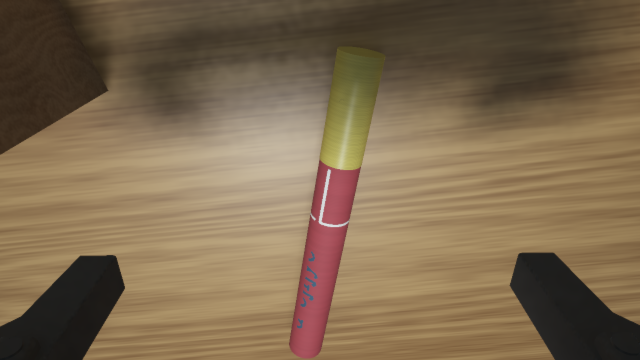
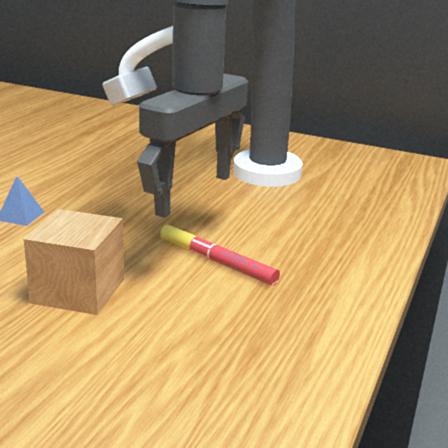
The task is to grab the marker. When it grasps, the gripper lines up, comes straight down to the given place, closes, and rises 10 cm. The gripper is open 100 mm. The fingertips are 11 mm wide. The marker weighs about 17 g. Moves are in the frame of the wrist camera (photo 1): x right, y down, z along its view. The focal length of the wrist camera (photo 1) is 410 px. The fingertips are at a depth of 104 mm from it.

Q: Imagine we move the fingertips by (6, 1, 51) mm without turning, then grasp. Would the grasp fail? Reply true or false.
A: true

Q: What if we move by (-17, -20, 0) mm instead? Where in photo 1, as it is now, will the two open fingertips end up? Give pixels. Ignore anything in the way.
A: (55, 193) and (448, 191)

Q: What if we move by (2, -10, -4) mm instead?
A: (122, 236) and (532, 233)
